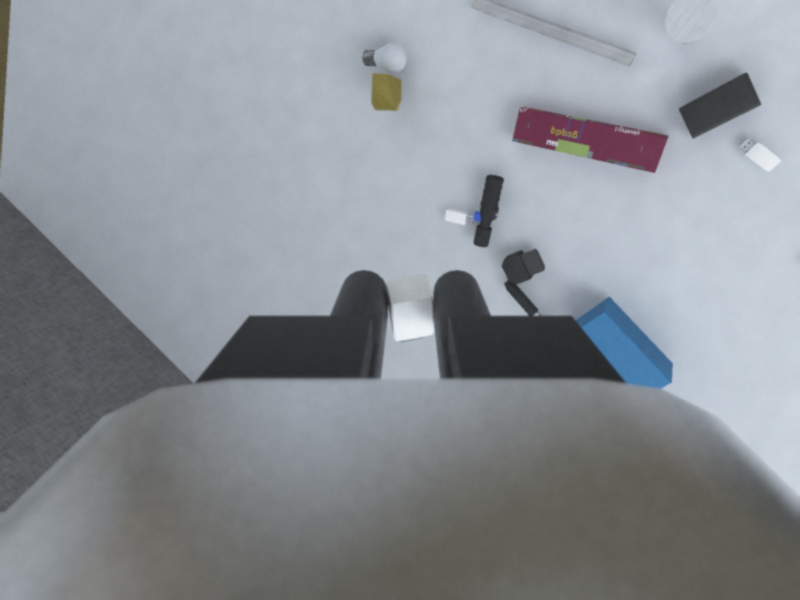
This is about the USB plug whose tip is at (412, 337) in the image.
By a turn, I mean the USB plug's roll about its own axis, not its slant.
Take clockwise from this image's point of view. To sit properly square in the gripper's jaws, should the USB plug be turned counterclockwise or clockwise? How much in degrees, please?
Clockwise, 11 degrees
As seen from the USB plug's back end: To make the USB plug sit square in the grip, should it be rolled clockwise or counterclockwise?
Clockwise
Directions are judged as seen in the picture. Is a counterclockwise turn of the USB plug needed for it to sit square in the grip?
No
